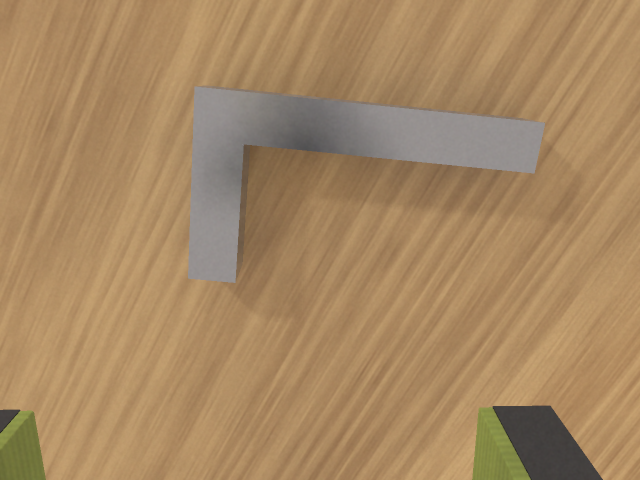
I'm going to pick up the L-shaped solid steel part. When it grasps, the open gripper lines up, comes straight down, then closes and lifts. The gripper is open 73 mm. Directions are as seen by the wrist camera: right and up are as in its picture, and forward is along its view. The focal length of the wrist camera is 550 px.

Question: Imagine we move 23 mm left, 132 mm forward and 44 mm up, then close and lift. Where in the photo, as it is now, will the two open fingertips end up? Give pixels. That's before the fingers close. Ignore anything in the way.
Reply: [148, 221] and [327, 220]

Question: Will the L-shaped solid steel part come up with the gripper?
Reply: Yes.

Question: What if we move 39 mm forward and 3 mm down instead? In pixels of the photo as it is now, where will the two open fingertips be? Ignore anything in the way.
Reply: [125, 402] and [428, 399]

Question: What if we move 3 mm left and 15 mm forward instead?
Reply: [67, 424] and [439, 421]

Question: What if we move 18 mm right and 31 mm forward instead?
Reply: [192, 400] and [516, 398]

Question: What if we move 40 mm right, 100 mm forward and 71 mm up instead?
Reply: [299, 140] and [508, 139]

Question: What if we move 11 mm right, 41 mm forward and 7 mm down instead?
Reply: [173, 418] and [473, 416]
